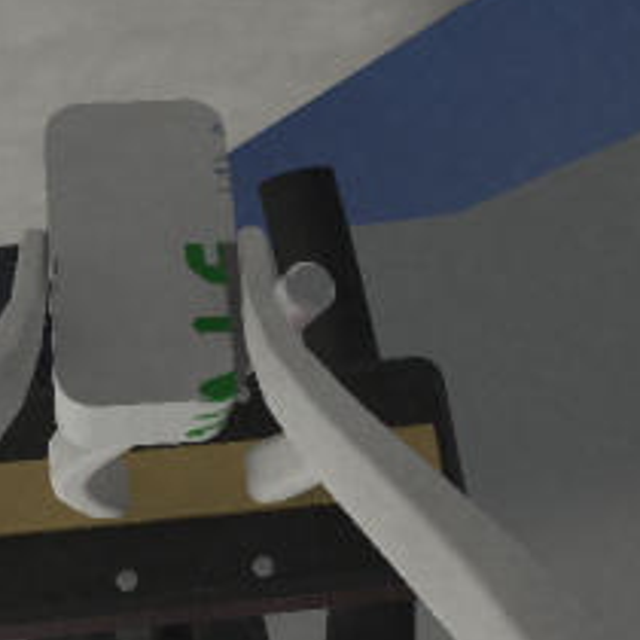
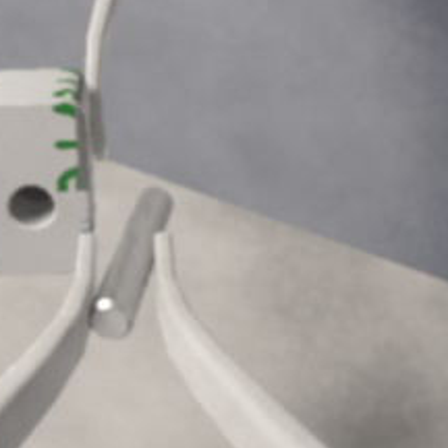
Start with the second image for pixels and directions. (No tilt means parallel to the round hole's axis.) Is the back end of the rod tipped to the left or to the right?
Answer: left

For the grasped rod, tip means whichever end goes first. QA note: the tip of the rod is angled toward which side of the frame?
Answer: Right

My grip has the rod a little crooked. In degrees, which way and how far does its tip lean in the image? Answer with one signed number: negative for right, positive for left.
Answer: -11°

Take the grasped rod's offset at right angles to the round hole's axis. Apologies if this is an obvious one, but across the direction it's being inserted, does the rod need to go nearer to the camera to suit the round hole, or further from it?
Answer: further

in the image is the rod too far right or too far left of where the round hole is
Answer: too far right
